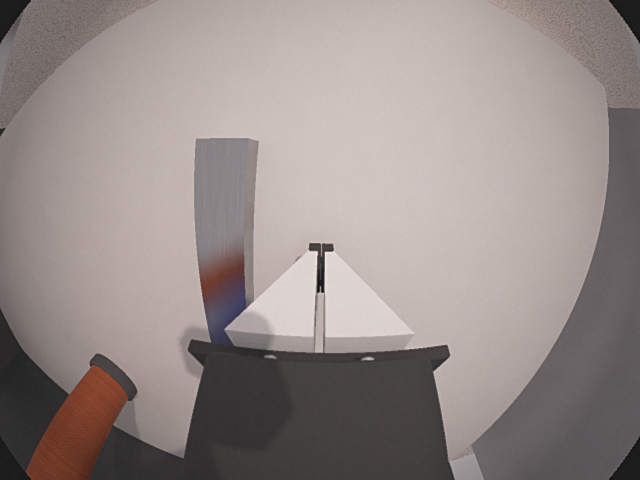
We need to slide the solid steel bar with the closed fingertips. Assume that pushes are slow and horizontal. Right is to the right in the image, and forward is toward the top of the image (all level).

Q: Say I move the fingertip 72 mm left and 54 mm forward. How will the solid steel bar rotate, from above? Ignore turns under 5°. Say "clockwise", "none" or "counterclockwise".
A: counterclockwise

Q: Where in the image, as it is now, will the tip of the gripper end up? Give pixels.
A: (197, 167)

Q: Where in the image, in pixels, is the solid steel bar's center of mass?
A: (226, 261)

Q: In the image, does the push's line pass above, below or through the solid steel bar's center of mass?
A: Above it
